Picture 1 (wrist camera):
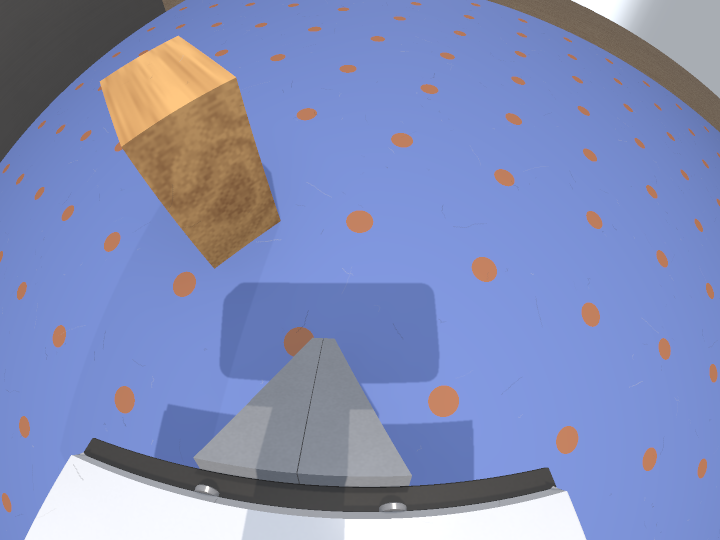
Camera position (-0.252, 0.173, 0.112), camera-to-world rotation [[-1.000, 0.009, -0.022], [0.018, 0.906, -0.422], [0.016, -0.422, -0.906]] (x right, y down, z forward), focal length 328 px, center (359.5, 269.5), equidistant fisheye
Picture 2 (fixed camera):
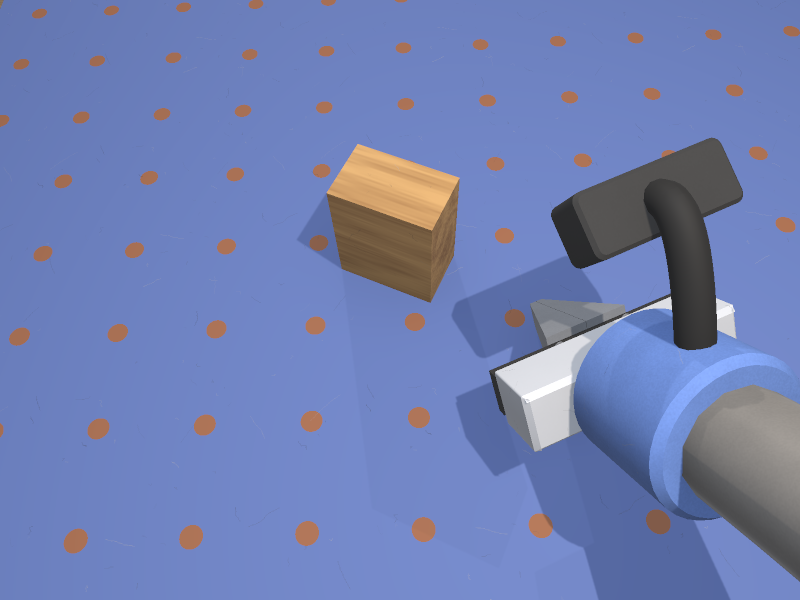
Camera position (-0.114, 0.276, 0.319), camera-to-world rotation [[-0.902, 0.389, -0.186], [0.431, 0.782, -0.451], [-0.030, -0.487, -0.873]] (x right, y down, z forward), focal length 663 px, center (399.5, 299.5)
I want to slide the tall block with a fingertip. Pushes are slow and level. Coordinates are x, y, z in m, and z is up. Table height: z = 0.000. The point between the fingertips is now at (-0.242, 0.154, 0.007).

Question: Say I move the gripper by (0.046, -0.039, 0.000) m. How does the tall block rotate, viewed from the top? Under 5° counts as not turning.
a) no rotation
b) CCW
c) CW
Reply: c

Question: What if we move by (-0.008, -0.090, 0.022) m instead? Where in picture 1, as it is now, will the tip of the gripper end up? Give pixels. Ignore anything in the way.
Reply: (348, 108)
